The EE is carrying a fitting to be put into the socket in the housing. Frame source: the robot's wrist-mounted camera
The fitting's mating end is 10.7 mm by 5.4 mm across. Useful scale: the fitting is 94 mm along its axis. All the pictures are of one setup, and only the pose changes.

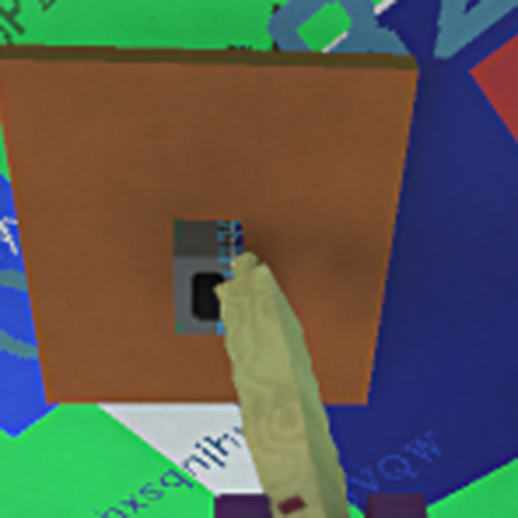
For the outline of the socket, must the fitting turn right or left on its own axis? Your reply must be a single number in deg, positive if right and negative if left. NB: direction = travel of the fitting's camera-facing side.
27.3
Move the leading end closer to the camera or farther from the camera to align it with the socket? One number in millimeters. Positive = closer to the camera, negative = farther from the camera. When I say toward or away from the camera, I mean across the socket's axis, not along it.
-8.2
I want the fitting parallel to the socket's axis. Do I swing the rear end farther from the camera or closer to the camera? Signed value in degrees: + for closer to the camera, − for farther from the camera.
1.5
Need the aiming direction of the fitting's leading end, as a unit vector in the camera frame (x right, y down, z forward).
[-0.16, -0.73, 0.67]

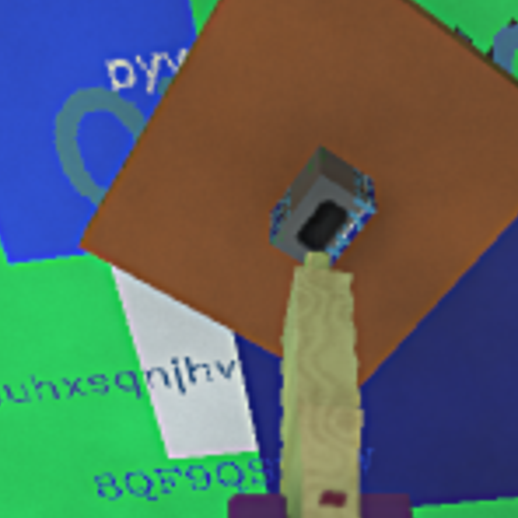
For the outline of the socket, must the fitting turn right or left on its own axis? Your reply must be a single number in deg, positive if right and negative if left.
25.2
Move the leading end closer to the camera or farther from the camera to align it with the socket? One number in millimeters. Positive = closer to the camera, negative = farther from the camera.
0.4
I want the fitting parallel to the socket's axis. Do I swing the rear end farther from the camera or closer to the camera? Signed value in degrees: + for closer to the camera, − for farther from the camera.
3.9
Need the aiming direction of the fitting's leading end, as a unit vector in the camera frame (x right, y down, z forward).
[0.02, -0.73, 0.68]

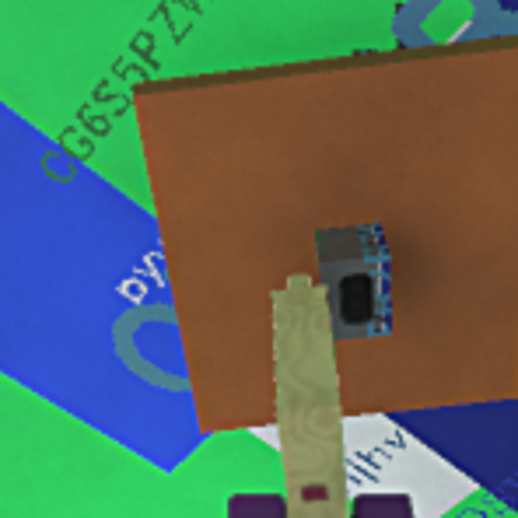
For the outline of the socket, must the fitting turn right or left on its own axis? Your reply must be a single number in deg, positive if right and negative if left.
0.3
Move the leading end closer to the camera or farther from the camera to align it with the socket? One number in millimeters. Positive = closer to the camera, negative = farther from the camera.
-5.2
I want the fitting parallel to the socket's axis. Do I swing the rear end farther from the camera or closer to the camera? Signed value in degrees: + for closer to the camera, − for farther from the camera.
0.2
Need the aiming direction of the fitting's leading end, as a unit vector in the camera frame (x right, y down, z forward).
[-0.02, -0.67, 0.74]

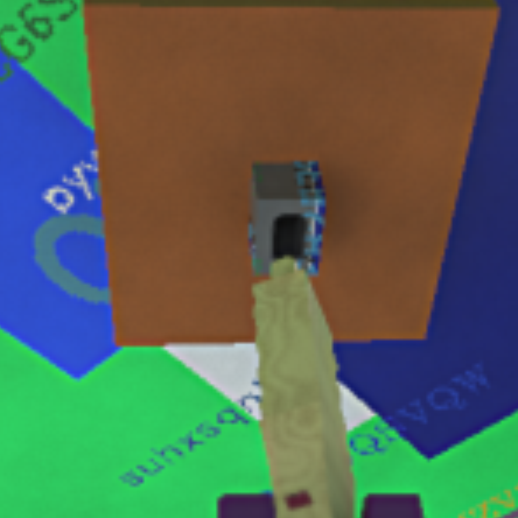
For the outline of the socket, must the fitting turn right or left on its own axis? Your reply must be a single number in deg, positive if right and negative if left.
22.8
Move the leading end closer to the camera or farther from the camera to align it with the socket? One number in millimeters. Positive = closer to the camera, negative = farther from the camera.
-1.8
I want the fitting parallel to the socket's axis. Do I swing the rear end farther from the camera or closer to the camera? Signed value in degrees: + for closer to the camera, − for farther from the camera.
-4.4
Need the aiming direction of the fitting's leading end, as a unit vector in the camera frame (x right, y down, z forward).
[-0.05, -0.72, 0.69]

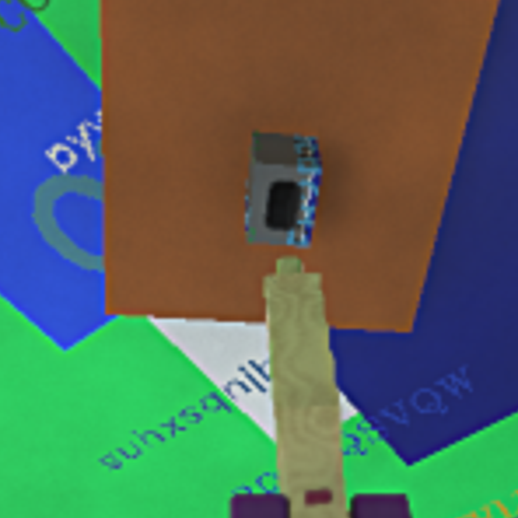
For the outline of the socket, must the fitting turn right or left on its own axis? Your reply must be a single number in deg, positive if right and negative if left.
8.7
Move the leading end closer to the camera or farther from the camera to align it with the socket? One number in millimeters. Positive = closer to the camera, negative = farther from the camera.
2.2
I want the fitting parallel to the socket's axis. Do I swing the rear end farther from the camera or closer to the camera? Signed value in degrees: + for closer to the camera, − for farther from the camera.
0.0
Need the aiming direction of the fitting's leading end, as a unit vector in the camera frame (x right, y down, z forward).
[-0.05, -0.72, 0.69]

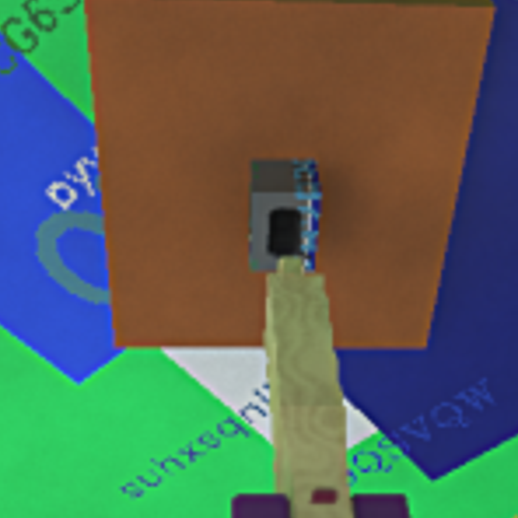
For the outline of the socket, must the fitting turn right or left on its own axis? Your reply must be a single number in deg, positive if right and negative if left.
0.0
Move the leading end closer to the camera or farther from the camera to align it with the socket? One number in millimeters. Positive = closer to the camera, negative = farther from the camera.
0.0
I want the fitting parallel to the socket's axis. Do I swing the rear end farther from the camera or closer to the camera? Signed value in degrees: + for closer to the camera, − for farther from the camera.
0.0
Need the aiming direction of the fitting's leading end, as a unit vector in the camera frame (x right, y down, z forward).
[-0.05, -0.72, 0.69]
